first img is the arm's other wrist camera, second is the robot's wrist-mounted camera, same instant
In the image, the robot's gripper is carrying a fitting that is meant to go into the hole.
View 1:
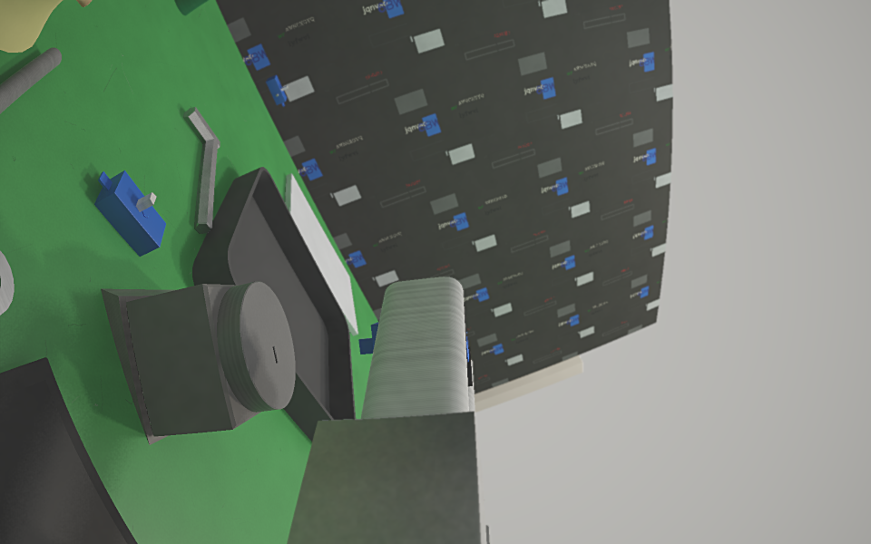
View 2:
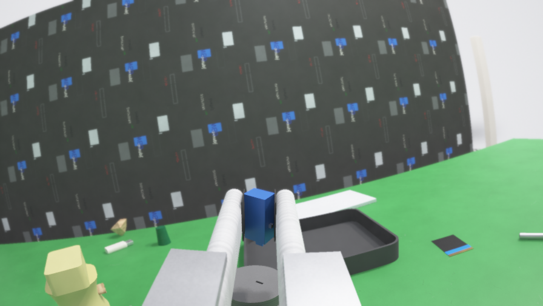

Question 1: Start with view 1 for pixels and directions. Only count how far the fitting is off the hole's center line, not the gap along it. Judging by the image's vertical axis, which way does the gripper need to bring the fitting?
Up

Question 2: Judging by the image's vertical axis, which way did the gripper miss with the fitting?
Down

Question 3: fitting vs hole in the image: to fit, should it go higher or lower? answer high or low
high
